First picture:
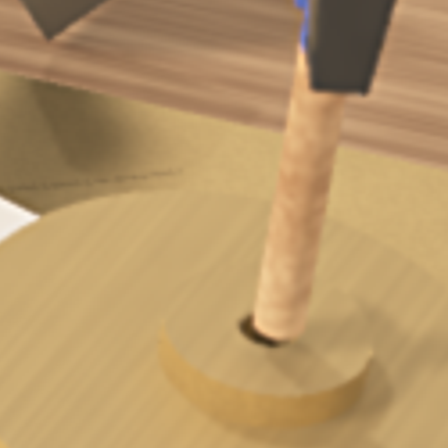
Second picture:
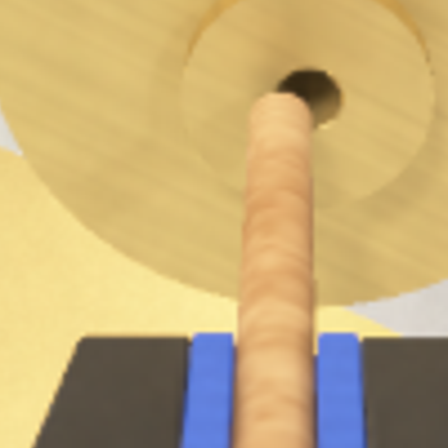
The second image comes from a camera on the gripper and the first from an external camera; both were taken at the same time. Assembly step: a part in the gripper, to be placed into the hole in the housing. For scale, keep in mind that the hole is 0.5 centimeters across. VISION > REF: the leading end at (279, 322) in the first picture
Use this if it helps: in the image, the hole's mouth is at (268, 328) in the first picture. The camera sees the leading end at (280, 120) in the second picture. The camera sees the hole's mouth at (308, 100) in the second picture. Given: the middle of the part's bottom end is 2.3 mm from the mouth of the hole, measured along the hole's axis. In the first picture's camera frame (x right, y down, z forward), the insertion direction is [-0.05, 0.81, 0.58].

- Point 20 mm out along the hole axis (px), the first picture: (298, 150)
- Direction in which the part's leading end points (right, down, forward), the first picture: [-0.05, 0.81, 0.58]
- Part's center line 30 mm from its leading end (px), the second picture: (276, 347)
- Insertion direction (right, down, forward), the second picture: [-0.06, -0.48, 0.88]
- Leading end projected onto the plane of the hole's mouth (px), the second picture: (280, 106)
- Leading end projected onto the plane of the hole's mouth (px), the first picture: (275, 343)
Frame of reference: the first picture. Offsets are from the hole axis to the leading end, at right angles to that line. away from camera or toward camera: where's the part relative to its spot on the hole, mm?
toward camera, 2 mm
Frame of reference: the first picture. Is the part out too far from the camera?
No
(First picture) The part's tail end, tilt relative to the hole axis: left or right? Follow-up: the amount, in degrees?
0 degrees
